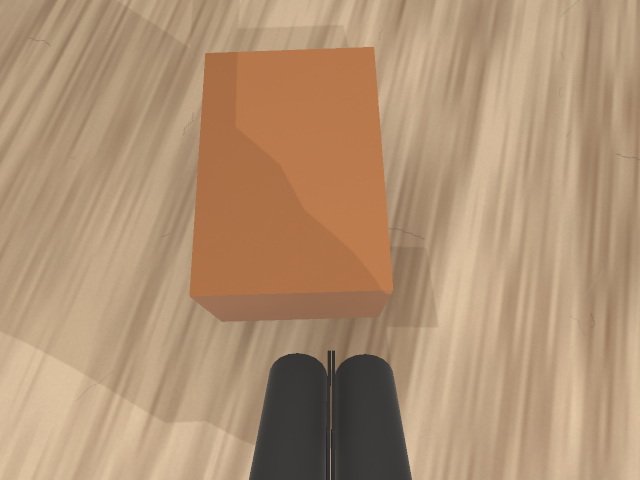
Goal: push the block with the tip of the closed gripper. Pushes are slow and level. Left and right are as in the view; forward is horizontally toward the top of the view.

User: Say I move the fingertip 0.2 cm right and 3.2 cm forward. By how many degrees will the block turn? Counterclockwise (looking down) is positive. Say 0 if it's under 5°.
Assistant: 7

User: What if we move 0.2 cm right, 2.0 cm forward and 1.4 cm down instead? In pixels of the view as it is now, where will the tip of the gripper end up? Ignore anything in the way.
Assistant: [339, 318]

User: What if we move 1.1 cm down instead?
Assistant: [331, 392]
